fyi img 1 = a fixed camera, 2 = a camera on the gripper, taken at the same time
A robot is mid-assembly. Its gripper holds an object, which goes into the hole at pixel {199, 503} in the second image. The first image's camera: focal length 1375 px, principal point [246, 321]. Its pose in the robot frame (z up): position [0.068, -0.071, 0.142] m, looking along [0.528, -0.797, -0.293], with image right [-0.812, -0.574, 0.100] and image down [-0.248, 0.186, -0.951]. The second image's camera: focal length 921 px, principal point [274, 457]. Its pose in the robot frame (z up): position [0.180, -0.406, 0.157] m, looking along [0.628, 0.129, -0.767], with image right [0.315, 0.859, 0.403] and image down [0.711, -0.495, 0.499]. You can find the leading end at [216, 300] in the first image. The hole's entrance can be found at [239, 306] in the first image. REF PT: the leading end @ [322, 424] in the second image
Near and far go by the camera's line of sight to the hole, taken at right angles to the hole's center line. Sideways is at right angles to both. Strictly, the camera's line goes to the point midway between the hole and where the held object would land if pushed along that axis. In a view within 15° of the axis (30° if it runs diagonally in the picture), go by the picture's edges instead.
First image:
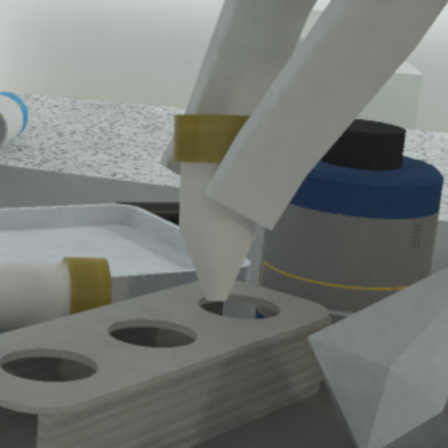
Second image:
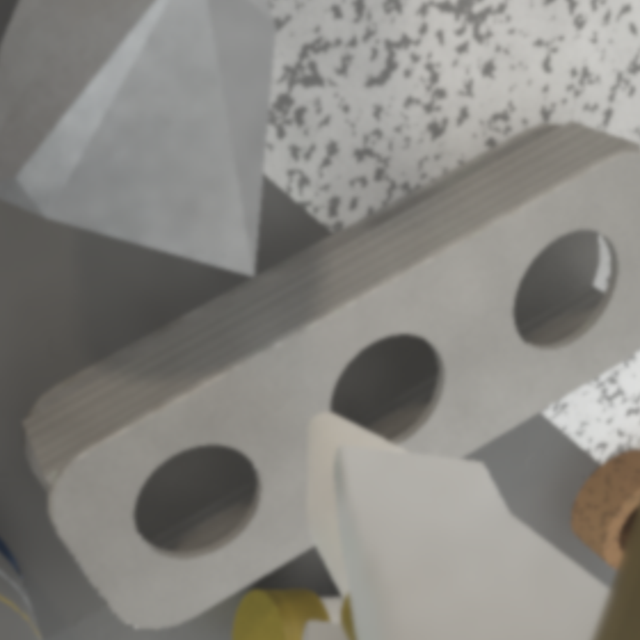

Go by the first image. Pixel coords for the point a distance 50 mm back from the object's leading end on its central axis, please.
[221, 120]

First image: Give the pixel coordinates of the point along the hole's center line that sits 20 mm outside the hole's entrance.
[246, 242]

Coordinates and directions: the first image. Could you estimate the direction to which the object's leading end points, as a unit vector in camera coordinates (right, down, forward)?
[-0.03, 0.99, 0.11]

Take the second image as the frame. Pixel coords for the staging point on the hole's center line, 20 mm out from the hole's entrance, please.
[239, 567]

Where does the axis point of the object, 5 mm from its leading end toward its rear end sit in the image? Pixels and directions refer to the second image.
[333, 442]

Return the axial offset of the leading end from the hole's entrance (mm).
8.8 mm

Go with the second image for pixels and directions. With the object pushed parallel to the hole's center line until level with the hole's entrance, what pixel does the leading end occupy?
[301, 401]

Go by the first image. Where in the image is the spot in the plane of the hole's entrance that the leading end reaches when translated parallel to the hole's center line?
[213, 329]

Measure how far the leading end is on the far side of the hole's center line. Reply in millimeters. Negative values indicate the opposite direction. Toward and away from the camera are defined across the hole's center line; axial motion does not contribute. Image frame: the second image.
-4.4

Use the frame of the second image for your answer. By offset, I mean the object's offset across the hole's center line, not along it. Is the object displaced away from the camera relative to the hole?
No

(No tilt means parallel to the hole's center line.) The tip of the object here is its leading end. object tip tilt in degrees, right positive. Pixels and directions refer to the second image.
8

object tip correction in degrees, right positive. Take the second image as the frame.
-8

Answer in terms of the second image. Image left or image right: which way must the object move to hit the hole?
Image left

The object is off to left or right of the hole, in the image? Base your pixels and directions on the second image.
Right

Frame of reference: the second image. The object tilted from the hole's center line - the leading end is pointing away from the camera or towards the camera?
Towards

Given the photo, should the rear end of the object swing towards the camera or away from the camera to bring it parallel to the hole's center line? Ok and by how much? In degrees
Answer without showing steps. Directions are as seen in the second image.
Towards, 8°

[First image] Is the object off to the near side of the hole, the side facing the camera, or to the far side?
near

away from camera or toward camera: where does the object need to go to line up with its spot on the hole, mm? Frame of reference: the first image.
away from camera, 25.7 mm
